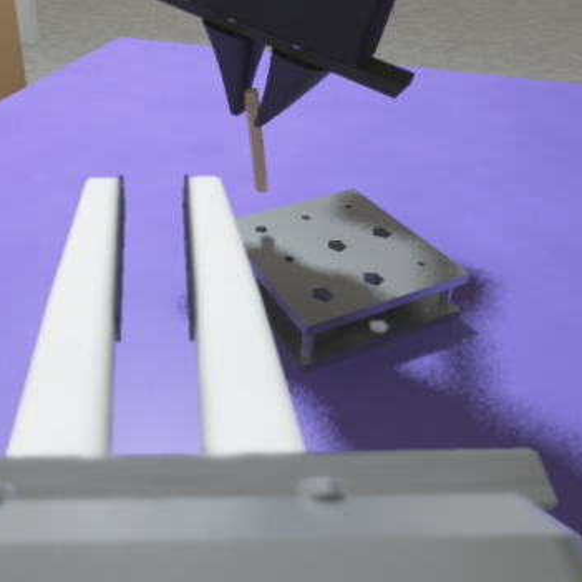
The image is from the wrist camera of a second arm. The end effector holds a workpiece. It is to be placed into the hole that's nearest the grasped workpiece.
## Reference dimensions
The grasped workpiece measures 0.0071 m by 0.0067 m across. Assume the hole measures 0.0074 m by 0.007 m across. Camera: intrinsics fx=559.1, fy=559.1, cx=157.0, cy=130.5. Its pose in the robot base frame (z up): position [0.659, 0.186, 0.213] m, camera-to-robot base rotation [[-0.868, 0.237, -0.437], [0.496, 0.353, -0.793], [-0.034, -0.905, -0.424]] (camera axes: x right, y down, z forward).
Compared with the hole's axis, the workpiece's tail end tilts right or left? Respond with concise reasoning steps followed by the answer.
Tip at x=261, y=189
50 mm back along its center line: x=252, y=104
If it were straight, that would be at x=266, y=103
The difference has a component of 13.9 px left
At about 2.04 px/mm, that's 13.9 / 2.04 = 6.8 mm
Its tail end leans asin(6.8 / 50) = 8° that way, so its tip points right
So: Left
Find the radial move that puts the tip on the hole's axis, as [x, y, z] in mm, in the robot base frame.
[-1.0, 0.2, 0.0]
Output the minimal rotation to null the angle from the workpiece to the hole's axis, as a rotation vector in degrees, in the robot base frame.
[-4, -7, 0]
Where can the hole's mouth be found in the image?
x=261, y=229
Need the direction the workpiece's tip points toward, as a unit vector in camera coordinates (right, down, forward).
[0.17, 0.89, 0.42]
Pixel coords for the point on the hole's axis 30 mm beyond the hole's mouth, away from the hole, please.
x=263, y=182
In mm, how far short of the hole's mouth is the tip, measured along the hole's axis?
26.0 mm
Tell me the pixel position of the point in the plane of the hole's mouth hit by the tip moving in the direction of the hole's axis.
x=259, y=229
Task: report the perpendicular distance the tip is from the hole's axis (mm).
1.0 mm
